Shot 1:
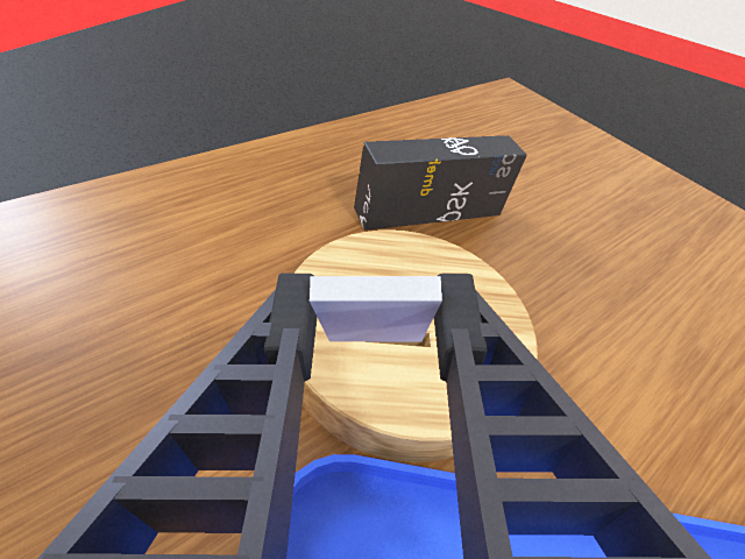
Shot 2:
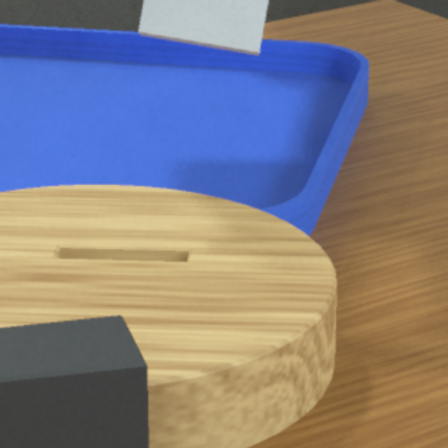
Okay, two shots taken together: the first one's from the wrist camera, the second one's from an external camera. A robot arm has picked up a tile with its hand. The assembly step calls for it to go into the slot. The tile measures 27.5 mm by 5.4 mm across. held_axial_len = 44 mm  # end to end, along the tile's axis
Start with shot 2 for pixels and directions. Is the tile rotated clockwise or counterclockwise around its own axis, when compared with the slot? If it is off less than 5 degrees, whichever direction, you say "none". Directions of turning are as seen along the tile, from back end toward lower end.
none
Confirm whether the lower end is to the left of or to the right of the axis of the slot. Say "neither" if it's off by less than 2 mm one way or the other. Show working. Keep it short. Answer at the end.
Lower end at [199, 44], slot at [122, 252]
Gap along the axis ≈ 39.6 mm
Pushed straight in, it lands at [199, 207]
Its miss has a component of 77.7 px right
Scale that way ≈ 4.36 px/mm
Offset = 77.7 / 4.36 = 17.8 mm
Answer: Right
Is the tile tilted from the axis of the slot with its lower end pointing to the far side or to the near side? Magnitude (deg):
23 degrees to the near side
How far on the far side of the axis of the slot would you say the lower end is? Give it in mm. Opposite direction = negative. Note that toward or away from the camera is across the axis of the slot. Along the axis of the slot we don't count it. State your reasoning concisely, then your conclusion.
Shot 2: lower end at [199, 44], slot at [122, 252]
Shot 1: lower end at [375, 333], slot at [395, 336]
Let g be the gap along the axis, d the offset away from shot 2's camera, and s the offset to the right in shot 2
s ≈ 17.8 mm
In shot 2 it looks 46.7 mm out along the axis: 0.92 g + 0.38 d - 0.01 s = 46.7
In shot 1 it looks -1.0 mm out along the axis: 0.61 g - 0.73 d - 0.31 s = -1.0
Solving: g = 39.8 mm, d = 27.1 mm
Answer: 27.1
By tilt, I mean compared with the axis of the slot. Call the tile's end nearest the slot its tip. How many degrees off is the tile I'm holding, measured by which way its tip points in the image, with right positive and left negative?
-11°
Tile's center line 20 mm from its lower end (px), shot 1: [375, 316]
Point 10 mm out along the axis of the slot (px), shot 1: [400, 321]
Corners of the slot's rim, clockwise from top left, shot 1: [360, 326], [429, 332], [431, 346], [360, 340]
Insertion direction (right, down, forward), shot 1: [-0.15, 0.67, 0.72]
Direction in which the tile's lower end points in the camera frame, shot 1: [0.01, 0.32, 0.95]
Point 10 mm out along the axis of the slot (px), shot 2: [121, 210]
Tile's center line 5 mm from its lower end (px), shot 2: [202, 22]
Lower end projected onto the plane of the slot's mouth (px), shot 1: [358, 397]
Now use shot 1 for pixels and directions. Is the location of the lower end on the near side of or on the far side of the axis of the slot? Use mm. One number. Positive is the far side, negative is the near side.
-31.5
